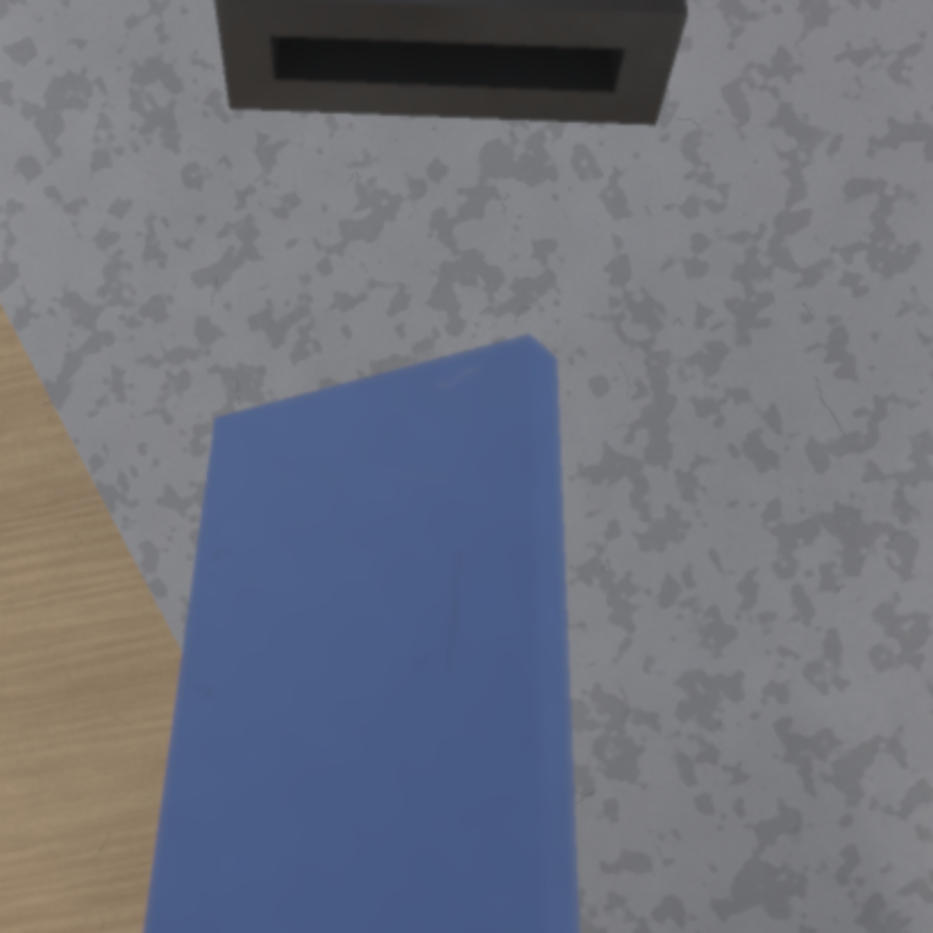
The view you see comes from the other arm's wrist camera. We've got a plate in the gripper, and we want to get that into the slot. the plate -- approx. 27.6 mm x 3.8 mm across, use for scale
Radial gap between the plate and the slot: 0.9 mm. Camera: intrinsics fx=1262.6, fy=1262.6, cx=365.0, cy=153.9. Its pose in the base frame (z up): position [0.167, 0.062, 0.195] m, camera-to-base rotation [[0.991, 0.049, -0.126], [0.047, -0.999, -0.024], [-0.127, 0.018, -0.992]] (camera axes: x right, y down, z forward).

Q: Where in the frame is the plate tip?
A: [376, 387]
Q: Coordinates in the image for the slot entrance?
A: [445, 64]
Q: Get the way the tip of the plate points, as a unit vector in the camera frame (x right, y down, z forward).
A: [0.06, -0.80, 0.60]
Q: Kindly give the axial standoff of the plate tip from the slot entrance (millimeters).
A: 28.6 mm
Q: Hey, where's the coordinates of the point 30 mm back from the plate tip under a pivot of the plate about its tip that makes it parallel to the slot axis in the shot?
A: [352, 849]
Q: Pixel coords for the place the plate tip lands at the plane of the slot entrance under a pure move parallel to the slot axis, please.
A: [391, 90]
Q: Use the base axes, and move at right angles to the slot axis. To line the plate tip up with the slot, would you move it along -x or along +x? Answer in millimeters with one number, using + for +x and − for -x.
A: 4.8
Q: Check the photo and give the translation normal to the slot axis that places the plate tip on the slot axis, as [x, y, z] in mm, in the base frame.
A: [4.8, 2.3, 2.4]
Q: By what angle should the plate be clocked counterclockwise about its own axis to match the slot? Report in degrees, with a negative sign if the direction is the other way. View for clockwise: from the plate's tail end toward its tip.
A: -34
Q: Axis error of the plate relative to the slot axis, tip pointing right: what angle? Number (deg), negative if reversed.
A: 0
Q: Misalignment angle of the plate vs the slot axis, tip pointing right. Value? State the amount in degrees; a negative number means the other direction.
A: 0
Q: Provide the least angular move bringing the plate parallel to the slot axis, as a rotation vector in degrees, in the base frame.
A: [0, 0, 0]
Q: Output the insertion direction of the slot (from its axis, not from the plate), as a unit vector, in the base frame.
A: [-0.07, 0.78, -0.62]
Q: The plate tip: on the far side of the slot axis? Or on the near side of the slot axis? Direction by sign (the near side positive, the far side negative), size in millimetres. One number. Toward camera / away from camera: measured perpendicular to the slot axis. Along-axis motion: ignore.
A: -3.6
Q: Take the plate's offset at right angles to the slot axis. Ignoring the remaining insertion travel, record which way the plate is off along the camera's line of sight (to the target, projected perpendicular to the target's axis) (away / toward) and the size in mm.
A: Away, 3.6 mm
